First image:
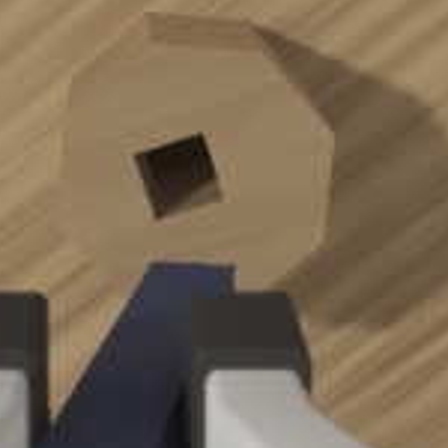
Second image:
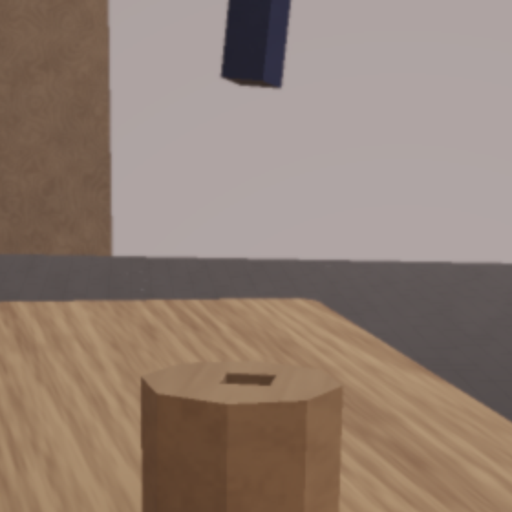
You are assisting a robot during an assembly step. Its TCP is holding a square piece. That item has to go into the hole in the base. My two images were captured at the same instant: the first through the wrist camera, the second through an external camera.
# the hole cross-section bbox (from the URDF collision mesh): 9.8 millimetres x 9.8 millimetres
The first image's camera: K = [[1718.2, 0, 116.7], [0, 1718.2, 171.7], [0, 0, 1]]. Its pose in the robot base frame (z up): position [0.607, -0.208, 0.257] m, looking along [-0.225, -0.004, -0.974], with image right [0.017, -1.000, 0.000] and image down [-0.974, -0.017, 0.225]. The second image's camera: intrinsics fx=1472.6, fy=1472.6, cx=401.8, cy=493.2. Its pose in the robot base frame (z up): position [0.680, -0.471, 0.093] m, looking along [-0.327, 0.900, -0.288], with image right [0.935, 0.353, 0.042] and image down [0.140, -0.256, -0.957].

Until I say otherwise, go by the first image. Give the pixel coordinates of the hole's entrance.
(180,177)

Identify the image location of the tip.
(193,303)

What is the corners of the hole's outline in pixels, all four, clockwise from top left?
(134,155), (203,133), (225,200), (156,222)

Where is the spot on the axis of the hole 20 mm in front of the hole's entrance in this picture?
(185,214)

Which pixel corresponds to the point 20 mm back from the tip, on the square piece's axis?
(164,362)

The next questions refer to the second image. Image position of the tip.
(251,83)

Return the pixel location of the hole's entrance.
(247,379)

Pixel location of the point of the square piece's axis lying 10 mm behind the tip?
(257,27)

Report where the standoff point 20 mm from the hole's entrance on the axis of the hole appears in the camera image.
(248,276)

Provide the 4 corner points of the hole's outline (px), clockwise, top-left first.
(226,372), (275,374), (269,385), (219,383)

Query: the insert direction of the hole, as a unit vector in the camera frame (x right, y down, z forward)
[-0.04, 0.96, 0.29]

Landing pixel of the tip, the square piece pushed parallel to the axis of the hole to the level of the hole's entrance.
(247,378)

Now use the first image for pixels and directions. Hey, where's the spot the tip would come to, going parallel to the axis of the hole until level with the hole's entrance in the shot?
(175,179)

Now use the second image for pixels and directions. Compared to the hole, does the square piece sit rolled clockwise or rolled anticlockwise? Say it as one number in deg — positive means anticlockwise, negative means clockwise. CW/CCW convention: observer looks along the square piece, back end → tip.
-18

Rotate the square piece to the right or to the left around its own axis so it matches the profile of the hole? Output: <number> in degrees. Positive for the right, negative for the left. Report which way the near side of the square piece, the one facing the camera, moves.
18

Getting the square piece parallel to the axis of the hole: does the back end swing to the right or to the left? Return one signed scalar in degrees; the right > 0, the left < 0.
-5

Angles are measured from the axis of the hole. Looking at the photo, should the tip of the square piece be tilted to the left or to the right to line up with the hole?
To the right.

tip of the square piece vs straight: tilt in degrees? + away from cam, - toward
-9°

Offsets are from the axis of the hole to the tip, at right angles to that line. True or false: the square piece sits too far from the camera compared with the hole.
True
